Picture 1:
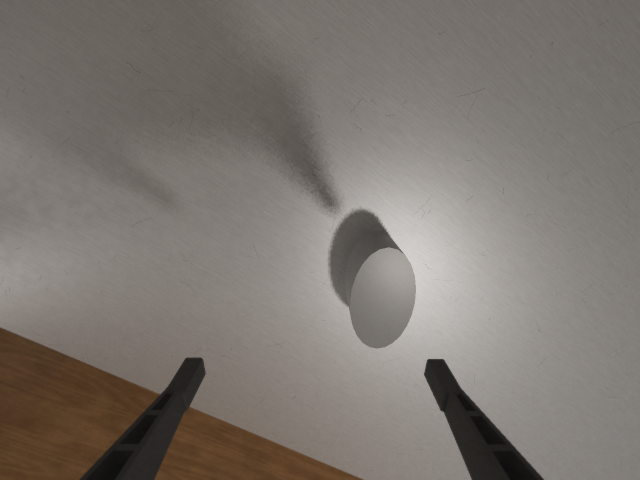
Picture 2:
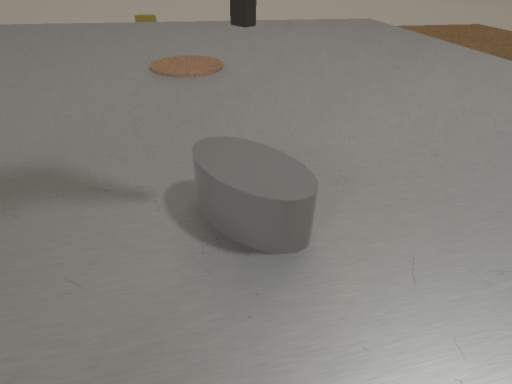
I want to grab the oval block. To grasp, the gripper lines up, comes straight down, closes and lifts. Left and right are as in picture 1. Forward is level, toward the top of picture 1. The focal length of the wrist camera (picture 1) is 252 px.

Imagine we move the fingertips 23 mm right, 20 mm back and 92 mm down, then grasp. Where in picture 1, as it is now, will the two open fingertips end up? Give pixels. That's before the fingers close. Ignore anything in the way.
(285, 291) and (404, 292)

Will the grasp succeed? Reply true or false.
true
